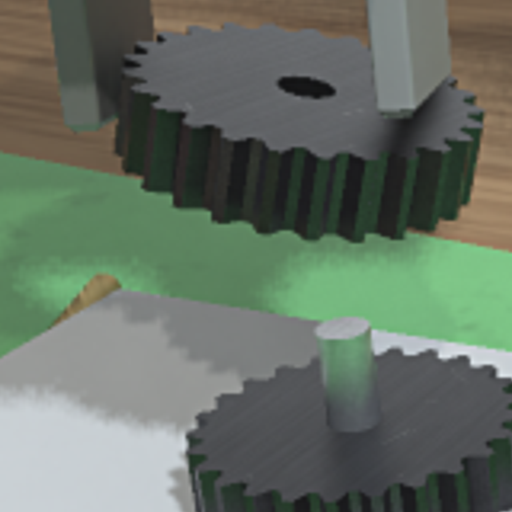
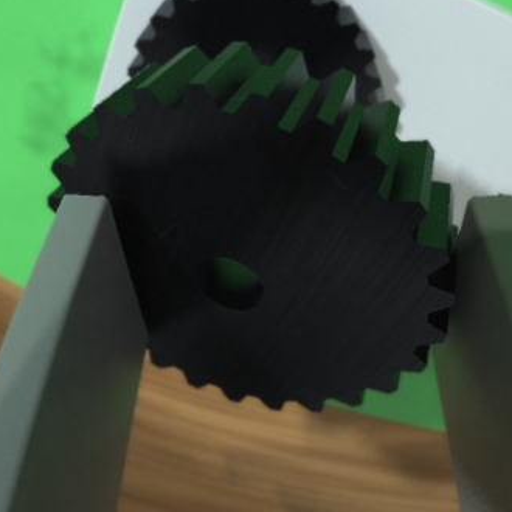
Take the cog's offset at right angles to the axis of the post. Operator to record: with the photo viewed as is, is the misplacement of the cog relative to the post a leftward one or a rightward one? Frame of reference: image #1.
Leftward
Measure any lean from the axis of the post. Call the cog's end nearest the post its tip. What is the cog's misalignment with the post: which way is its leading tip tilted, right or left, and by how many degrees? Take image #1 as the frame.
Left, 15 degrees
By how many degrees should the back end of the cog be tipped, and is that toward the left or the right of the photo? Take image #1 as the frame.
15°, toward the left.
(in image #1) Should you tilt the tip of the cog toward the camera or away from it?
toward
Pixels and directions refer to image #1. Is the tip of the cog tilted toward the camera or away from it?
away
